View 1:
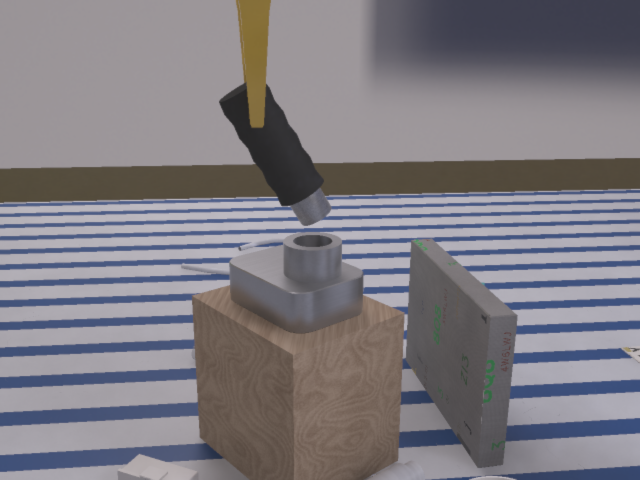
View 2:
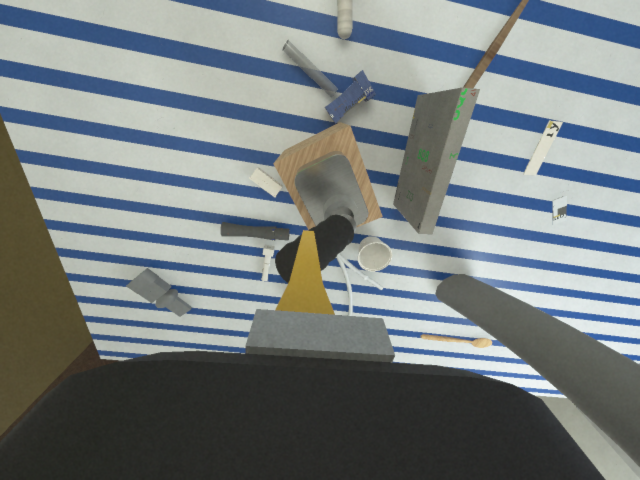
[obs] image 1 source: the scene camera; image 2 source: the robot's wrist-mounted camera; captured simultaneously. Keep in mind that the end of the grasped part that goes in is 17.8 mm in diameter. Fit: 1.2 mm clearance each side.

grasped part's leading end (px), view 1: [316, 216]
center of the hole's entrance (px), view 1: [312, 240]
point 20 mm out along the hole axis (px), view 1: [312, 203]
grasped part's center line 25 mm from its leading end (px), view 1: [292, 175]
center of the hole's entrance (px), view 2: [341, 218]
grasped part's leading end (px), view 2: [346, 224]
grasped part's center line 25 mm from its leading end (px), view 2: [332, 235]
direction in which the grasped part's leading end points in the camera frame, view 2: [0.48, -0.37, 0.80]
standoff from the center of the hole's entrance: 13.1 mm
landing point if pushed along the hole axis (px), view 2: [344, 218]
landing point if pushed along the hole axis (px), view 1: [316, 240]
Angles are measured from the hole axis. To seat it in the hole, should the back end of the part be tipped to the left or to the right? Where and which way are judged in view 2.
right
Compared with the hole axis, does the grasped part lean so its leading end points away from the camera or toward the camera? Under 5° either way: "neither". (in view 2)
away
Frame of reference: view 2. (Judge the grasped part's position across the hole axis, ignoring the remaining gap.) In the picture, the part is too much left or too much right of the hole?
Too much right
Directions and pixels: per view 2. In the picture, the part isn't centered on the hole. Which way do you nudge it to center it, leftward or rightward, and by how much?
Leftward, 1.9 mm
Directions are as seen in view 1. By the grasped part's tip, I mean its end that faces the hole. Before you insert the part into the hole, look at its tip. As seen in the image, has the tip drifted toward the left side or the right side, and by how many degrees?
The right side, 30 degrees
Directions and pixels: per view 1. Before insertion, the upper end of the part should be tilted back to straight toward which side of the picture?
Right
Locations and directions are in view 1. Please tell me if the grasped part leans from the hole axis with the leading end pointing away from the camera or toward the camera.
away
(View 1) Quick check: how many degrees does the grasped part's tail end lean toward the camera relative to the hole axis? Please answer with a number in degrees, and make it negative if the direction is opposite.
5
